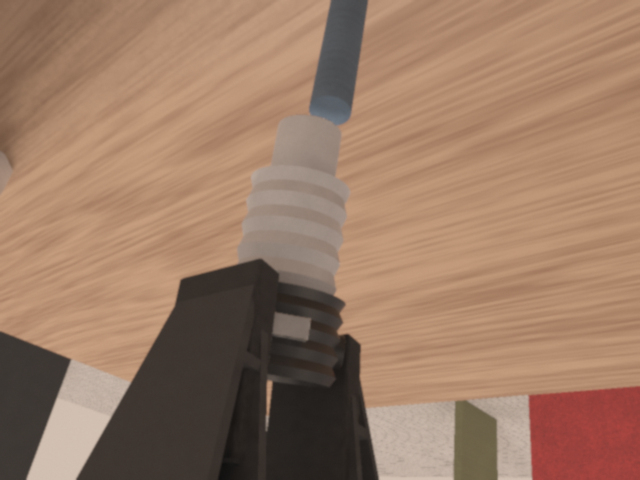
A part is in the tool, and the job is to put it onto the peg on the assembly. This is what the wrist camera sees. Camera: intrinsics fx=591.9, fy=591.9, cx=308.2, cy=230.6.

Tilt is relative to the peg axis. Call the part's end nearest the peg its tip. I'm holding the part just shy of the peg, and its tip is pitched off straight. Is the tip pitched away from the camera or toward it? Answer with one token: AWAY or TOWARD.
TOWARD

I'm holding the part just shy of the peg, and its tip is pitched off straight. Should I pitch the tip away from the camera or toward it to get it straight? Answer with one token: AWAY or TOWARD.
AWAY

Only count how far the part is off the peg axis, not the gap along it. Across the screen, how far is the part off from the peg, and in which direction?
3.8 mm to the left

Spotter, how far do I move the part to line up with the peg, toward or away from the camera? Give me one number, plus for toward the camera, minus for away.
-4.6 mm

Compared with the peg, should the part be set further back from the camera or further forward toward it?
Further back

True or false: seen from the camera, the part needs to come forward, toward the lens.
False
